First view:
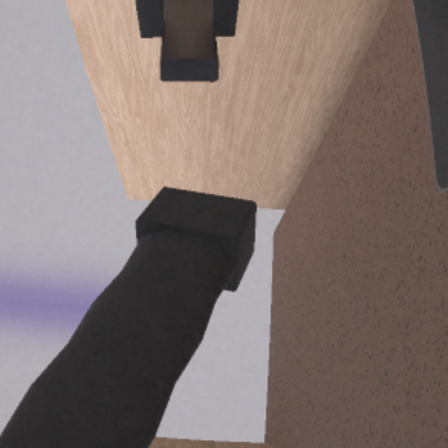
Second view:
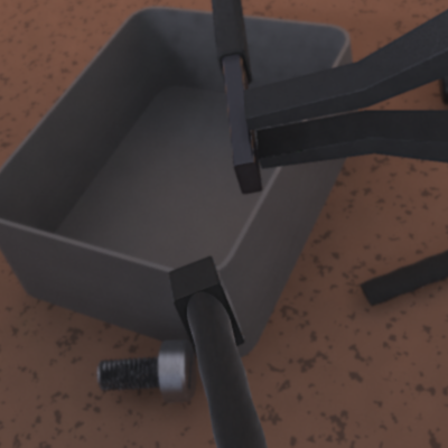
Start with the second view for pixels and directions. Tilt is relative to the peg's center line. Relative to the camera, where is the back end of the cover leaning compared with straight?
Toward the camera
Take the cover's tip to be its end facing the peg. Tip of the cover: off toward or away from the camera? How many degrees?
Away, 23°
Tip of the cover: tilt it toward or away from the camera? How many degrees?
Toward, 23°
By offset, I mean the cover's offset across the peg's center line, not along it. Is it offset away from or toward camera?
Away
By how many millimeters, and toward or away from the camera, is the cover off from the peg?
5.1 mm away from the camera.
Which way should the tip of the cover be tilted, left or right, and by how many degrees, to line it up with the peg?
Right, 7 degrees
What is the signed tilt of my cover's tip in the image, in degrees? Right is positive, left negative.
-7°
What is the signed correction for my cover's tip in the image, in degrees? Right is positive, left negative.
7°
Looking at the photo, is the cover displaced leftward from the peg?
Yes
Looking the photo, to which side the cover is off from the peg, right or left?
Left
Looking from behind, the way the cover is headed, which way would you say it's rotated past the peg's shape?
Counterclockwise.
